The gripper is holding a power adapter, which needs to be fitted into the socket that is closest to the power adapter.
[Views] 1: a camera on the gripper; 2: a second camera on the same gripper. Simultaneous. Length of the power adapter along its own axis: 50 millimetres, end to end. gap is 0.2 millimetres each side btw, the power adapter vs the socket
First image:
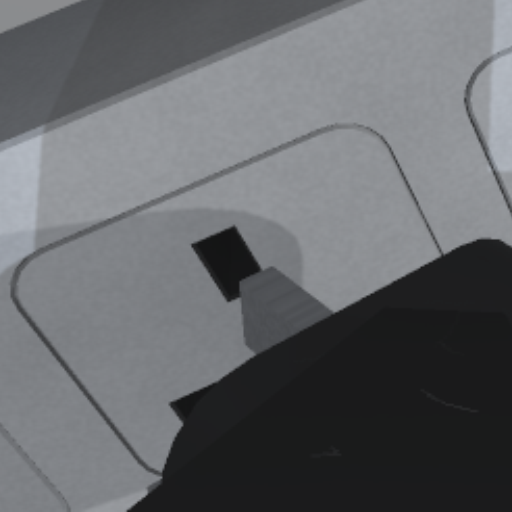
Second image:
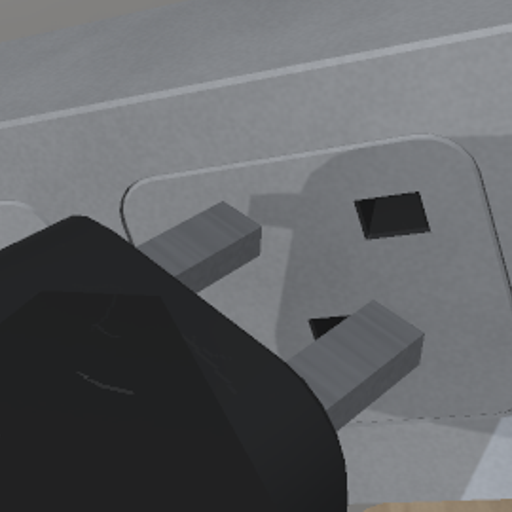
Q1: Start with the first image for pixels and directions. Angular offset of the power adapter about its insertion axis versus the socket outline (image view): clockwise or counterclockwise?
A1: clockwise
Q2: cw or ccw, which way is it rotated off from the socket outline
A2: cw
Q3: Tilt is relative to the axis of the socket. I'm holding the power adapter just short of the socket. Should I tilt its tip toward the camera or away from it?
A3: Toward the camera.
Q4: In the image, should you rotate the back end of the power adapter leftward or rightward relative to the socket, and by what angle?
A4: Leftward, 31.5°
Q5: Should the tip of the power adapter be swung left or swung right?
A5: It should be swung right.
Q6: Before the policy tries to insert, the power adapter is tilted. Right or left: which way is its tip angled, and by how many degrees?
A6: Left, 31.5 degrees
